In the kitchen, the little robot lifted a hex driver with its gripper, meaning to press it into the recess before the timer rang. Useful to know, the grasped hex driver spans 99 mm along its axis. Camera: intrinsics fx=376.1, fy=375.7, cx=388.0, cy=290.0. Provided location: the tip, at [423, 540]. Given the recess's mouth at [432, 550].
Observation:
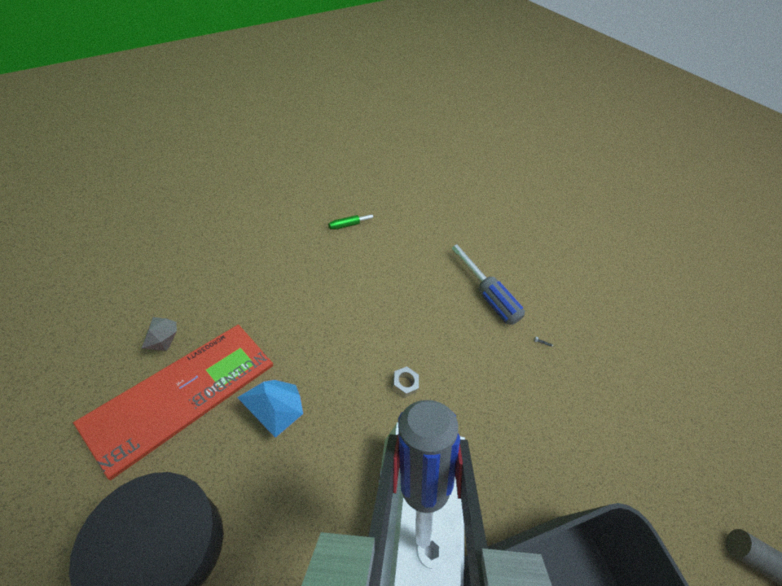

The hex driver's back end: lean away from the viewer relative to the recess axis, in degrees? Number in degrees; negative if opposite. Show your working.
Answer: Tip at [423, 540]
50 mm back along its center line: [425, 490]
If it were straight, that would be at [460, 528]
The difference has a component of 20.7 px toward the viewer
At about 2.31 px/mm, that's 20.7 / 2.31 = 9.0 mm
Its back end leans asin(9.0 / 50) = 10° that way, so its tip points away from the viewer
Answer: -10

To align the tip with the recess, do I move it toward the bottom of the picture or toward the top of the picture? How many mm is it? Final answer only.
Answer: 5.0 mm down

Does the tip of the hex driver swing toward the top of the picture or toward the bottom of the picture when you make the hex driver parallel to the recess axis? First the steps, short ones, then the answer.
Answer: Tip at [423, 540]
50 mm back along its center line: [425, 490]
If it were straight, that would be at [460, 528]
The difference has a component of 45.7 px toward the top of the picture
At about 2.88 px/mm, that's 45.7 / 2.88 = 15.9 mm
Its back end leans asin(15.9 / 50) = 19° that way, so its tip points toward the bottom of the picture
Answer: up

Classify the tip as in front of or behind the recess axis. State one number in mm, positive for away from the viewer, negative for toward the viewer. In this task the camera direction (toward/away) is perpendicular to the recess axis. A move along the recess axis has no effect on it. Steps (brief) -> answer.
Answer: Tip at [423, 540], recess at [432, 550]
Gap along the axis ≈ 5.8 mm
Pushed straight in, it lands at [419, 541]
Its miss has a component of 9.7 px toward the viewer
Scale that way ≈ 1.89 px/mm
Offset = 9.7 / 1.89 = 5.1 mm
Answer: -5.1
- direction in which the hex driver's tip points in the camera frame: [0.04, 0.81, 0.59]
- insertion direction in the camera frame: [-0.22, 0.60, 0.77]
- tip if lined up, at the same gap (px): [435, 549]
